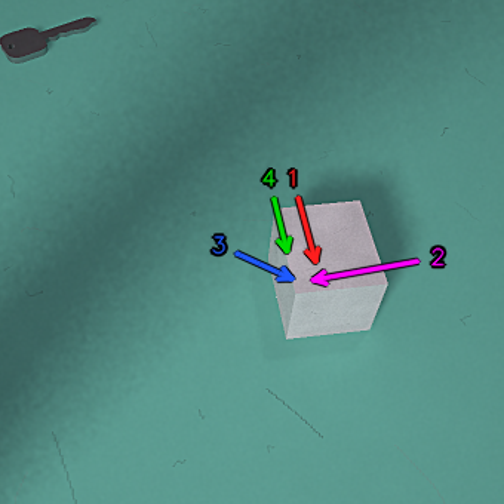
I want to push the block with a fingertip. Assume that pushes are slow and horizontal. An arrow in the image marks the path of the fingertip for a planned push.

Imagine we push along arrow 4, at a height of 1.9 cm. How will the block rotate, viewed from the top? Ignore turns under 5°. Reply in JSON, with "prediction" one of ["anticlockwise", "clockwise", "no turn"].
{"prediction": "anticlockwise"}
